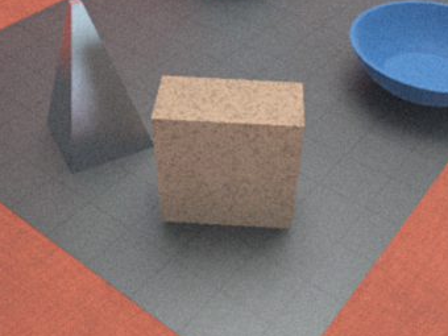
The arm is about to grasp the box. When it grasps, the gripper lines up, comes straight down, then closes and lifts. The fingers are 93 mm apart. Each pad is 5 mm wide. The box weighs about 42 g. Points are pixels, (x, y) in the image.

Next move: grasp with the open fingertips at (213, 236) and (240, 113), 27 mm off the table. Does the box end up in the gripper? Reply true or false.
true
